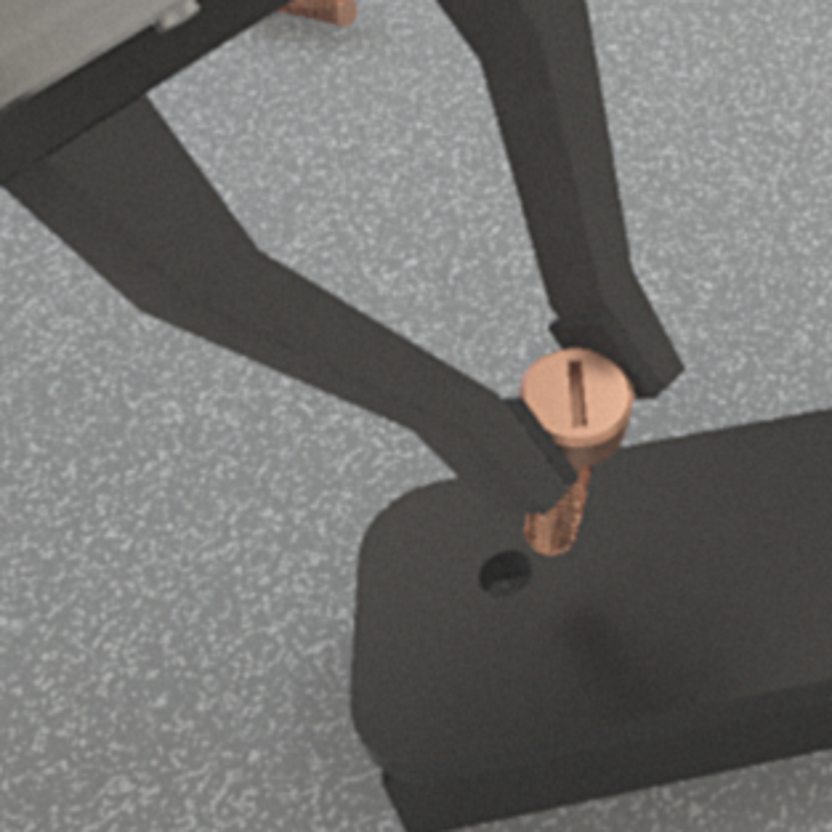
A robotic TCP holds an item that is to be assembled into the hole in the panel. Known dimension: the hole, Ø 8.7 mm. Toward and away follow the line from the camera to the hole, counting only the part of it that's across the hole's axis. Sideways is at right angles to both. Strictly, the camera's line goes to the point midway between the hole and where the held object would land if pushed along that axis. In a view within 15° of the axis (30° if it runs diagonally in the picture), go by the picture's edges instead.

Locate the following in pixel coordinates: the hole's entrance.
(506, 573)
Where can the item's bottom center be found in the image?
(551, 532)
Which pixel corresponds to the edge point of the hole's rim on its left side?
(478, 583)
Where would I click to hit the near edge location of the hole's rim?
(512, 594)
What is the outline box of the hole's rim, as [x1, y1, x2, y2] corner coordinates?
[478, 550, 533, 596]
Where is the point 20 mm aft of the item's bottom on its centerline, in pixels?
(563, 467)
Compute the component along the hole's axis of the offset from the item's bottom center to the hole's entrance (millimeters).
11.4
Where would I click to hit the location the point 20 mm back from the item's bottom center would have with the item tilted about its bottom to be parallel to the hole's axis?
(526, 447)
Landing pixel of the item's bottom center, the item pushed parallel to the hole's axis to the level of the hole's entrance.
(563, 576)
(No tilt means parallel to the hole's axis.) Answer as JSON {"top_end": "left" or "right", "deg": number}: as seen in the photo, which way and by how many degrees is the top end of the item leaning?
{"top_end": "right", "deg": 11}
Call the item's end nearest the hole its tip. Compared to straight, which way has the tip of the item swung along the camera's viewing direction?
Away from the camera
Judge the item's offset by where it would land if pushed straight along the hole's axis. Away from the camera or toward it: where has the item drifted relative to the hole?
Toward it
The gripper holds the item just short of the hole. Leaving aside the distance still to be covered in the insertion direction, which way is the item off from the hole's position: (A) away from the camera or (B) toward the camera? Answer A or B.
B
